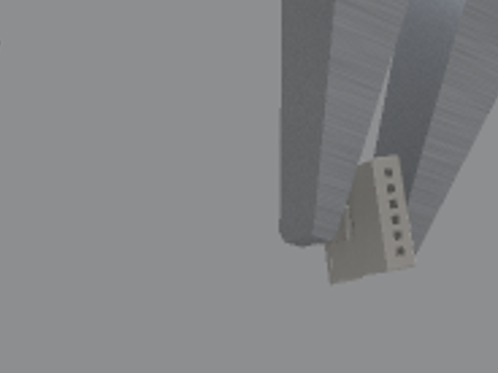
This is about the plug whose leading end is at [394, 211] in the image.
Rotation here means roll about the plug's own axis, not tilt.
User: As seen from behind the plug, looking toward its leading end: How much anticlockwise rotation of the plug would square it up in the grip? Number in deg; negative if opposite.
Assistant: 24
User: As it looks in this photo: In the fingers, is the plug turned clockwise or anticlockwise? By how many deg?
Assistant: anticlockwise, 24 degrees
